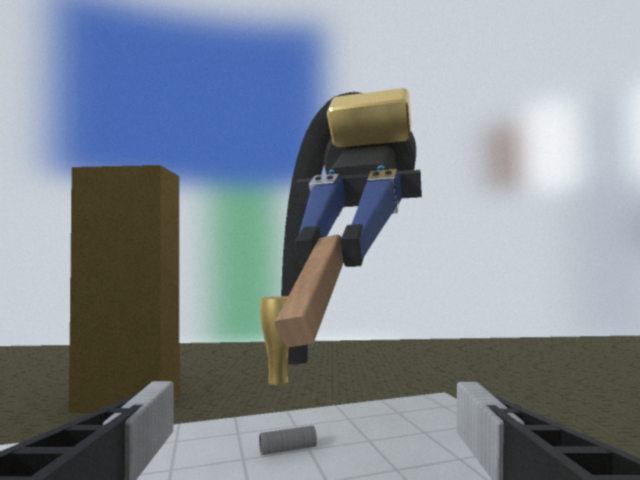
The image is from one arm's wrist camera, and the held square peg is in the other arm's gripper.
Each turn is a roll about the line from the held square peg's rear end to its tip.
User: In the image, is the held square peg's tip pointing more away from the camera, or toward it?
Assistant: toward
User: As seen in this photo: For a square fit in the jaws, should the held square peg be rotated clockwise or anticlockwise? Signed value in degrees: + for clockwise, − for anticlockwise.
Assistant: +12
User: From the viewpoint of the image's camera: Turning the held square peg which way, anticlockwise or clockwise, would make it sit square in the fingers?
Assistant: clockwise
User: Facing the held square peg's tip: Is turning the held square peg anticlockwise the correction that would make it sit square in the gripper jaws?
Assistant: no
